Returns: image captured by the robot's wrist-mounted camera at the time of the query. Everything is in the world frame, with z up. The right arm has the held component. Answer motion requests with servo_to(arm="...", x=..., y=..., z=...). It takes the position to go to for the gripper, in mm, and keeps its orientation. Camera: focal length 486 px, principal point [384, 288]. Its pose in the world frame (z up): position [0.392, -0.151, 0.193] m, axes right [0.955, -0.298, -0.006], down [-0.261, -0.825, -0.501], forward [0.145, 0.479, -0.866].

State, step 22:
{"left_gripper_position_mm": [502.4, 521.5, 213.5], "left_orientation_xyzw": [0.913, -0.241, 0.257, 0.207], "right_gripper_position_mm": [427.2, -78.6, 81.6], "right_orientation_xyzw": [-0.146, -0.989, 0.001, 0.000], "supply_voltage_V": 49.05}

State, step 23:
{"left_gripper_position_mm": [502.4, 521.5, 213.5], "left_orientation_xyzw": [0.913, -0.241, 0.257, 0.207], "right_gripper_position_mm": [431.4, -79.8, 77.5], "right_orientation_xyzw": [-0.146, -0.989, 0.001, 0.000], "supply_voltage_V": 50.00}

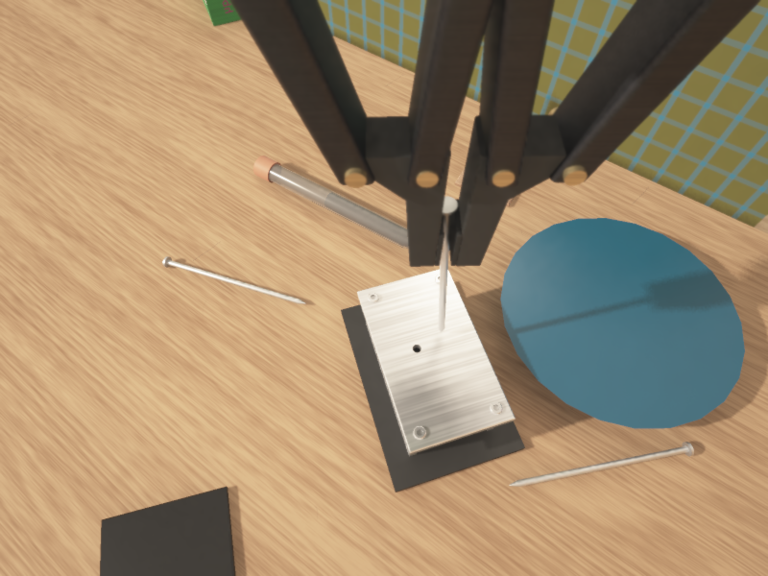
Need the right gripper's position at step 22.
[427.2, -78.6, 81.6]

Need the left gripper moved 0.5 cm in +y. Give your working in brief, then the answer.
Now at [502.4, 521.5, 213.5]
Move by [0.0, 5.0, 0.0]
x: 502.4 + 0.0 = 502.4
y: 521.5 + 5.0 = 526.5
z: 213.5 + 0.0 = 213.5
So: servo_to(arm="left", x=502.4, y=526.5, z=213.5)
